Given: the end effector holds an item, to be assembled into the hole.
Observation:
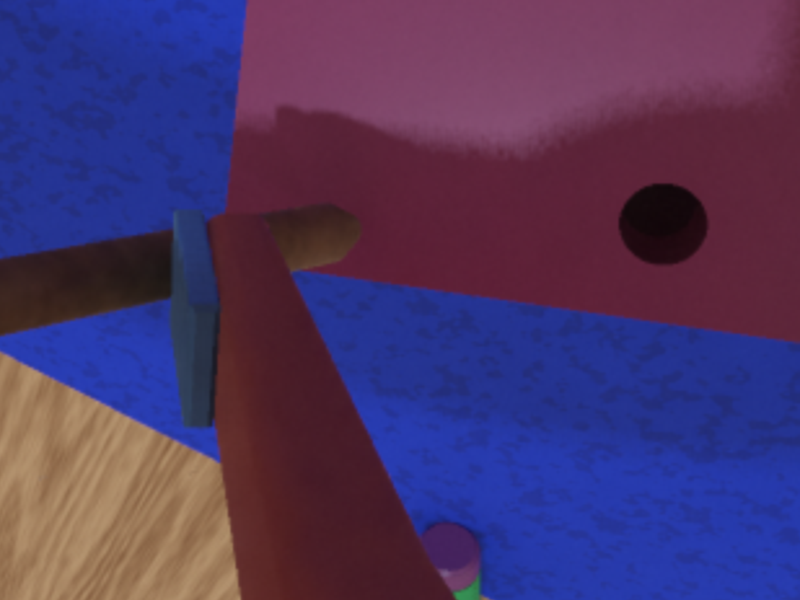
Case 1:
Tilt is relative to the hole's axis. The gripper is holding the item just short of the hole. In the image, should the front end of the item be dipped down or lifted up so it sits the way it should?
down

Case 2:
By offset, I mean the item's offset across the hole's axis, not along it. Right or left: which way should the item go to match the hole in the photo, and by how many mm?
Right, 28.6 mm

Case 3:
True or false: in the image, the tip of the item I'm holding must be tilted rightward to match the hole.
False

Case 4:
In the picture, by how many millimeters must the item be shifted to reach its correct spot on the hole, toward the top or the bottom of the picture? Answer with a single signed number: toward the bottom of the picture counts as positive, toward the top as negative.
-1.3 mm

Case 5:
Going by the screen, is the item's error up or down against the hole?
The error is down on the screen.

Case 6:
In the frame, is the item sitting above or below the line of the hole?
Below
